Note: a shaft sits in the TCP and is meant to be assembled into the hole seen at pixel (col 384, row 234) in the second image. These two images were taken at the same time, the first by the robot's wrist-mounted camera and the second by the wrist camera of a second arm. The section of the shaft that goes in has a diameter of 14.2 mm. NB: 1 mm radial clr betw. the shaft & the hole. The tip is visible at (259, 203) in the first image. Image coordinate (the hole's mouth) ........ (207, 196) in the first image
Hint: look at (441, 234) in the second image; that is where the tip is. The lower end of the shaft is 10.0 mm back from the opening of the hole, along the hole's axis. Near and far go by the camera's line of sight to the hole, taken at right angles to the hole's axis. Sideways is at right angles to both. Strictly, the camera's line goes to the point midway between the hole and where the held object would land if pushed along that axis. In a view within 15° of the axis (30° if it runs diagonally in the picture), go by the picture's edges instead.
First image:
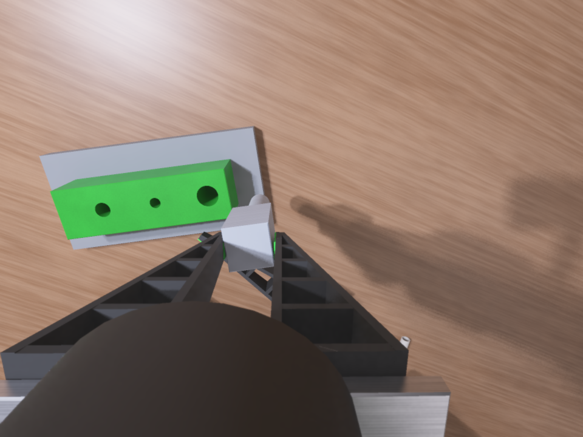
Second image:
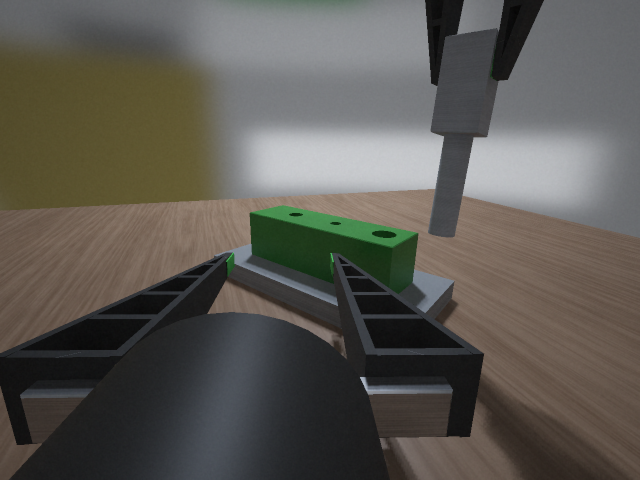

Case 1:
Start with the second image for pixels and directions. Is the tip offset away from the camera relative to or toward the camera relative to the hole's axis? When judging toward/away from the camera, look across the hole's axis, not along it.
Toward
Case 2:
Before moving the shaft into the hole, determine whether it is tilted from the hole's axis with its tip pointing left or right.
Left
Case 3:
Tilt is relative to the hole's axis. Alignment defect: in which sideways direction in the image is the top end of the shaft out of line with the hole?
Right
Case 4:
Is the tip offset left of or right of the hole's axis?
Right
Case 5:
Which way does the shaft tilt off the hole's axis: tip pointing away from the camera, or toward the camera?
Toward
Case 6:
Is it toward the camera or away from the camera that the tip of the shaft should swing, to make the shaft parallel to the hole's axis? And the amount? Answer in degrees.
5 degrees away
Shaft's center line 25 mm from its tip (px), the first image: (257, 212)
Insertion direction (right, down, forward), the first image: [-0.04, -0.34, 0.94]
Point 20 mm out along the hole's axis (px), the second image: (386, 204)
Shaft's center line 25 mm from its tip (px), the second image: (449, 189)
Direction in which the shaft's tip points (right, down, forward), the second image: [-0.08, 0.96, 0.25]
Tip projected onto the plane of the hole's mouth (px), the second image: (438, 251)
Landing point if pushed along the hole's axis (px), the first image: (260, 199)
